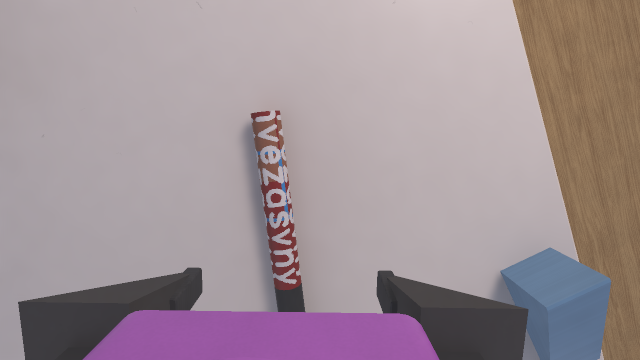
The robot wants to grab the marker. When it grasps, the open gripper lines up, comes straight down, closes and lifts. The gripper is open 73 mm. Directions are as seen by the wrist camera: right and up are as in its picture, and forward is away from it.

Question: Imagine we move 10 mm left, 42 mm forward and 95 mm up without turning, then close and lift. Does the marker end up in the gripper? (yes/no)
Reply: no

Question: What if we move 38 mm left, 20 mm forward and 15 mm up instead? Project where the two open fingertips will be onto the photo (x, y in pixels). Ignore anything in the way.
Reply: [137, 236] and [290, 239]

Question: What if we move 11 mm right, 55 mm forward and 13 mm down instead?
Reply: [254, 274] and [379, 276]

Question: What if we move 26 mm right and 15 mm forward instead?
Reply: [269, 270] and [426, 273]

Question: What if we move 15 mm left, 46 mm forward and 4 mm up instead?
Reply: [203, 249] and [335, 251]
